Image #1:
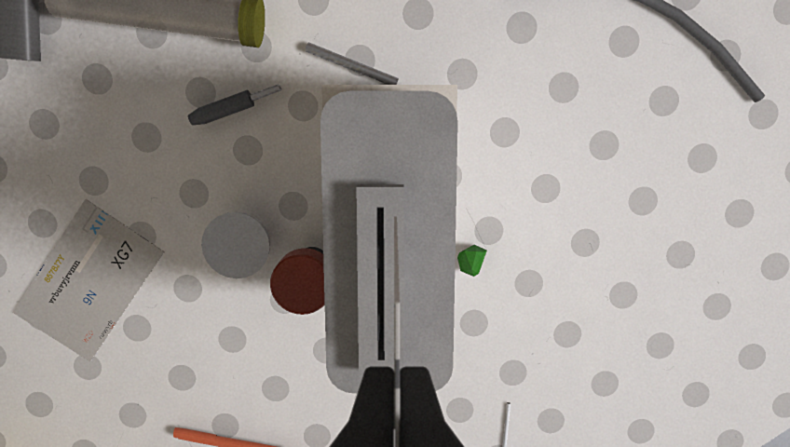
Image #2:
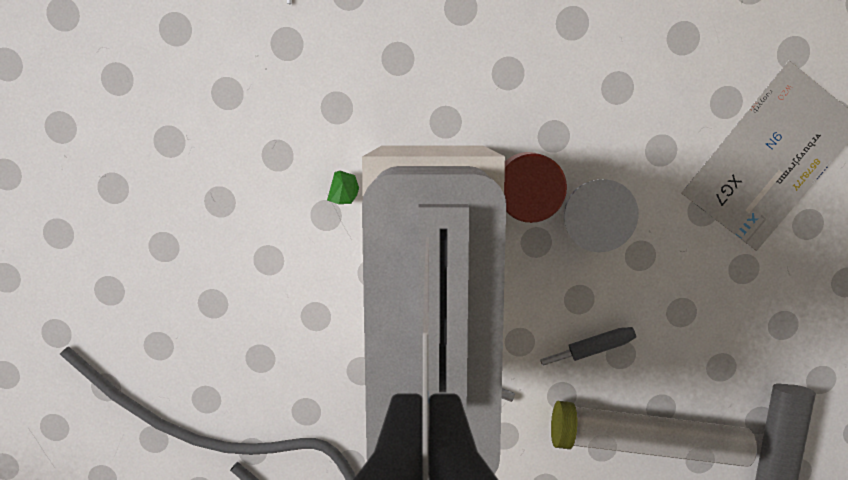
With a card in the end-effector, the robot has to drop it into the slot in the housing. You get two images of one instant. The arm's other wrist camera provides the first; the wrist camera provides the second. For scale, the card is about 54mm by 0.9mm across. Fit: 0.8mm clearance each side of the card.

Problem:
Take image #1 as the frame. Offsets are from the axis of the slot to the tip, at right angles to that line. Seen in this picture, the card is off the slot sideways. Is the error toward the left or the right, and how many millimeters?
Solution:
Toward the right, 5.1 mm
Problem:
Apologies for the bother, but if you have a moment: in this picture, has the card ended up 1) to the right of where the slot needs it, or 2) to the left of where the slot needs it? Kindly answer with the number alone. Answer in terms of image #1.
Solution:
1
